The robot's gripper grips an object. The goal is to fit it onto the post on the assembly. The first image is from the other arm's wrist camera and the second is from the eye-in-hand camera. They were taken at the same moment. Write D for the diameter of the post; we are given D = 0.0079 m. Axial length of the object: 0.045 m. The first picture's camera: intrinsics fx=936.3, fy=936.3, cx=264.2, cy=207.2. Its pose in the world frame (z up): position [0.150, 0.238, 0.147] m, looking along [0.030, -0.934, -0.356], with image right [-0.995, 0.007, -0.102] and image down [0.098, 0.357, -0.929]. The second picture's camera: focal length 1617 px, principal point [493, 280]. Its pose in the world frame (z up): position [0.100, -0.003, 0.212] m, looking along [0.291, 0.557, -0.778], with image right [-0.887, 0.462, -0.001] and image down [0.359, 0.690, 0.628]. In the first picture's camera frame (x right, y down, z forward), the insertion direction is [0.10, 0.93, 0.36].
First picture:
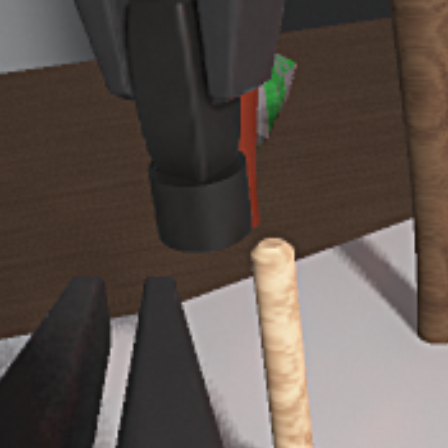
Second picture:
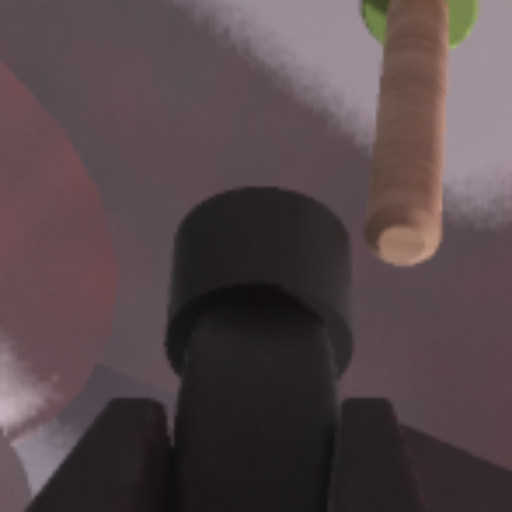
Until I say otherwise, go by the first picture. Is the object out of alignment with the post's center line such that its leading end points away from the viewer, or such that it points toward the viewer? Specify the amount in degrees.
8° away

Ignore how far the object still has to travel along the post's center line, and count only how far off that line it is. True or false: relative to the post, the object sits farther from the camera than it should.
True

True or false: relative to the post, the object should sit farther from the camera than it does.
False

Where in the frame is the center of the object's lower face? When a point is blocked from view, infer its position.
[205, 229]

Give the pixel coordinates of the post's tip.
[271, 243]

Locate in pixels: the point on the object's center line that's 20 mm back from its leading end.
[192, 131]

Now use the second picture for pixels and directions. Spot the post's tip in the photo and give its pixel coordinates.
[401, 244]

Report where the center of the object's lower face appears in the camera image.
[263, 249]

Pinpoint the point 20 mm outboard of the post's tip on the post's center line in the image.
[391, 375]

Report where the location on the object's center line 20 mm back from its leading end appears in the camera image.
[257, 398]

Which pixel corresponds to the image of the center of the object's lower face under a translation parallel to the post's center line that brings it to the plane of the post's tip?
[264, 241]

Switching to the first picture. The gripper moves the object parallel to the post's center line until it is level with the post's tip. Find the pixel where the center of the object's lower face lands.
[206, 235]

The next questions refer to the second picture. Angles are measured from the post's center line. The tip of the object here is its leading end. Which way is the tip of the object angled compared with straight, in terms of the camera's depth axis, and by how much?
Toward the camera, 6°

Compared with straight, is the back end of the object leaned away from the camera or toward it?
Away from the camera
